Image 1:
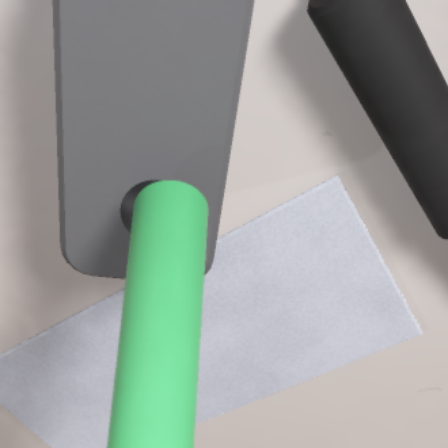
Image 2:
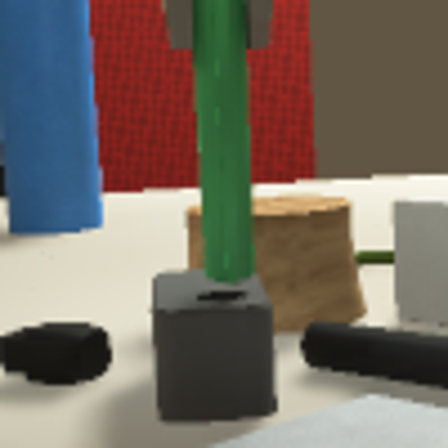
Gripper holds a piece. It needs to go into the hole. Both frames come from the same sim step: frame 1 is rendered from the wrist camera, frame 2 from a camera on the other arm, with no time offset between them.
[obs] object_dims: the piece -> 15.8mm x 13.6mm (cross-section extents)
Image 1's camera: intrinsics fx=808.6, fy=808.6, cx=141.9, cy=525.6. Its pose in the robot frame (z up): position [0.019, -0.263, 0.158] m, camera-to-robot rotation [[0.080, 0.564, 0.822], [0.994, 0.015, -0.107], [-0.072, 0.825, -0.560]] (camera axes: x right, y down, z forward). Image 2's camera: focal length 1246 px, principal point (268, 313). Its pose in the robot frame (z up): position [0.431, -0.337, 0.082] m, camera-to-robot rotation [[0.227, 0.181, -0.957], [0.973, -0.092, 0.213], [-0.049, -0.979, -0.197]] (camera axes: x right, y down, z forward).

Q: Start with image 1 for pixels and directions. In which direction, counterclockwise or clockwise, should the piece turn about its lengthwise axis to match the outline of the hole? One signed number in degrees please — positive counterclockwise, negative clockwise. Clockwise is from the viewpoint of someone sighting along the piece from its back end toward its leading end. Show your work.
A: Across its leading end, its midline runs from (137, 205) to (204, 210)
Matched to the hole, that would run from (137, 204) to (204, 210)
So it's rolled about 2° counterclockwise
Answer: -2

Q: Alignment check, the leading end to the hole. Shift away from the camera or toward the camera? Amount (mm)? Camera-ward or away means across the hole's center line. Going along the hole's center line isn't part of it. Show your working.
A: Image 1: leading end at (171, 207), hole at (156, 213)
Image 2: leading end at (230, 274), hole at (222, 295)
Let g be the gap along the axis, d the offset away from image 1's camera, and s the offset to the right in image 1
s ≈ 2.6 mm
In image 1 it looks -1.2 mm out along the axis: 0.57 g + 0.82 d - 0.01 s = -1.2
In image 2 it looks 5.6 mm out along the axis: 0.98 g - 0.18 d + 0.01 s = 5.6
Solving: g = 4.8 mm, d = -4.8 mm
Answer: away, 4.8 mm

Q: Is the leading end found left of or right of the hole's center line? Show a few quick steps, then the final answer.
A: Leading end at (171, 207), hole at (156, 213)
Gap along the axis ≈ 4.8 mm
Pushed straight in, it lands at (172, 192)
Its miss has a component of 13.9 px right
Scale that way ≈ 5.32 px/mm
Offset = 13.9 / 5.32 = 2.6 mm
Answer: right

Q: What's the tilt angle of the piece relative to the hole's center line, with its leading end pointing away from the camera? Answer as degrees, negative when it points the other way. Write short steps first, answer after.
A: If it were straight, the piece would be seen about 34° from end-on
It's seen about 44° from end-on
Its back end leans 44 - 34 = 10° away from the camera, so its leading end points toward the camera
Answer: -10
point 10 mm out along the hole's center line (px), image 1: (153, 246)
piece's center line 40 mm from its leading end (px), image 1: (155, 392)
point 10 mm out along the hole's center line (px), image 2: (220, 258)
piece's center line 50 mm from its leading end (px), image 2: (221, 88)
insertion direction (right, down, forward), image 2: [0.05, 0.98, 0.20]
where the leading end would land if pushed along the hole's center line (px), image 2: (231, 292)
